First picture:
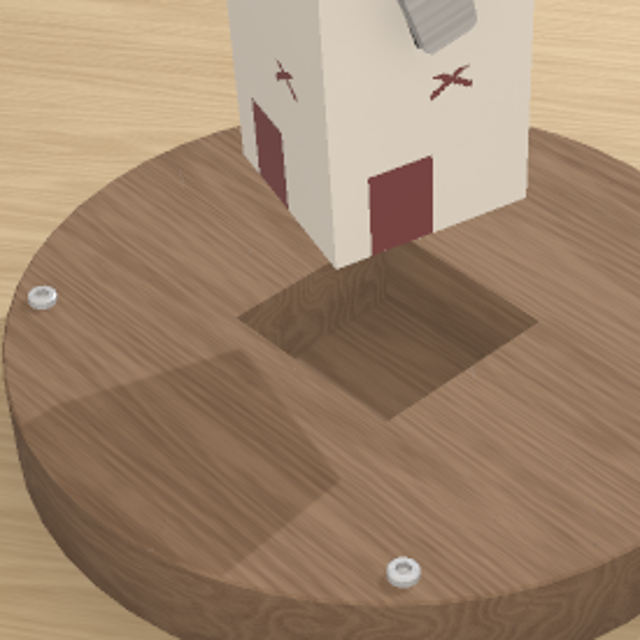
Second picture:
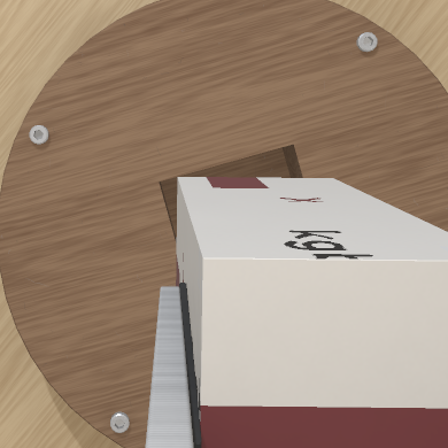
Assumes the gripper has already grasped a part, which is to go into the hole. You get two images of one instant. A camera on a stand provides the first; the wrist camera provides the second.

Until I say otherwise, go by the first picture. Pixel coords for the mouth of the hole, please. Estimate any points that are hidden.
(387, 319)
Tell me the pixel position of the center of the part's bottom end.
(381, 175)
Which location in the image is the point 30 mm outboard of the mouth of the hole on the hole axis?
(389, 212)
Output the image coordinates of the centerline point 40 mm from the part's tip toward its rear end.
(375, 12)
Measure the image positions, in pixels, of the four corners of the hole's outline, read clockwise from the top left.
(235, 317), (388, 227), (539, 321), (385, 422)
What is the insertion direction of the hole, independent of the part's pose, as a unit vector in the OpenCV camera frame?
[0.03, 0.68, 0.73]
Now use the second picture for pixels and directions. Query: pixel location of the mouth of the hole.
(245, 230)
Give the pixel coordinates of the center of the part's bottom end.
(253, 254)
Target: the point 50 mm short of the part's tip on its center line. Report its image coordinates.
(295, 320)
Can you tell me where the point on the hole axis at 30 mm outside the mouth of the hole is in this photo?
(259, 247)
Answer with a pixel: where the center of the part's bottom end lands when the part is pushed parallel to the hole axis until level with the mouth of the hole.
(237, 231)
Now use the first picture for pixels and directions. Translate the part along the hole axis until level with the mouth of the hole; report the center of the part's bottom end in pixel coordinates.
(379, 313)
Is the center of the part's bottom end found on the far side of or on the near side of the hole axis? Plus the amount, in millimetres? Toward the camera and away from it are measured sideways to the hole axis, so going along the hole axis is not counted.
Far side, 2.2 mm
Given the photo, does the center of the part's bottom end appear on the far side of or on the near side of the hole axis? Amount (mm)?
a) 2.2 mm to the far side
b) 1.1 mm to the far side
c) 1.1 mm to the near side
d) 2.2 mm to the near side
a
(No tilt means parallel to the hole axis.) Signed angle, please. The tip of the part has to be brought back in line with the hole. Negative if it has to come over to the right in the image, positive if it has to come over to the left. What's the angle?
3°
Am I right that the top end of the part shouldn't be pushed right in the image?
No
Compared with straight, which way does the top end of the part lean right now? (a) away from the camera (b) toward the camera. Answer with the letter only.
b
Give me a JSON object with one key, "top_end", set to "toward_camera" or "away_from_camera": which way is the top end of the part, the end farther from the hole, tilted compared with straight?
{"top_end": "toward_camera"}
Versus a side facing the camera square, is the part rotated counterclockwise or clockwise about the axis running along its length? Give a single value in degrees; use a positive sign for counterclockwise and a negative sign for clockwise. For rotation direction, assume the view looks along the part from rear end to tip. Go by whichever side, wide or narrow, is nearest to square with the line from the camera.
27
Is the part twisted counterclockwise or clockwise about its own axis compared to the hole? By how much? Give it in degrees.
Clockwise, 16°
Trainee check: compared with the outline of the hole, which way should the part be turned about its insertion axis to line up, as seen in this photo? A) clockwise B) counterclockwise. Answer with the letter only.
B
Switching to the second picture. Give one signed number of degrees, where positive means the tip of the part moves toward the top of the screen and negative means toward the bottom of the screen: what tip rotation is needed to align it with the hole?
-4
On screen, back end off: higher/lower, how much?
Lower, 4°
